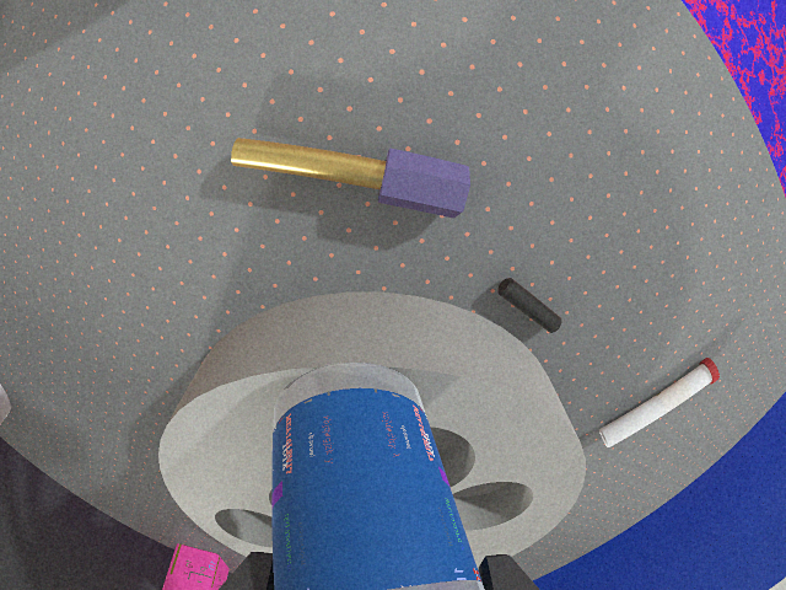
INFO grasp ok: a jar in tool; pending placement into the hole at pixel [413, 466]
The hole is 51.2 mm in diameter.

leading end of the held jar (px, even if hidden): [347, 411]
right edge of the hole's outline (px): [474, 463]
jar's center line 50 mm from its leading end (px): [371, 557]
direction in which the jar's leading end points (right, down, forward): [-0.20, -0.52, 0.83]
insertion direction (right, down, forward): [-0.03, -0.45, 0.89]
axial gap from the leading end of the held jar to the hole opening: 5.3 mm
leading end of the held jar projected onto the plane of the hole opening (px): [348, 399]
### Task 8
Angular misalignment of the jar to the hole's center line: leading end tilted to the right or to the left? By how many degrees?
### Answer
left, 10 deg
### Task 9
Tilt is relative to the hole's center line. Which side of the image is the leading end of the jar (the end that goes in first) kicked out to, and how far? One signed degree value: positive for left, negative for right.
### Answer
10°
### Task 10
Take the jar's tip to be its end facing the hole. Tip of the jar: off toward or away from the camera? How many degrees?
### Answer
Toward, 5°
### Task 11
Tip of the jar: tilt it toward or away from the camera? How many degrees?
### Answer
Away, 5°
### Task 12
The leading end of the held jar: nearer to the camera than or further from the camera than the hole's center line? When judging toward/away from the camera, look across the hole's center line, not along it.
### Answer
nearer
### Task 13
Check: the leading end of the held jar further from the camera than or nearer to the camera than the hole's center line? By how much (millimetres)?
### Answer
nearer, 38.9 mm
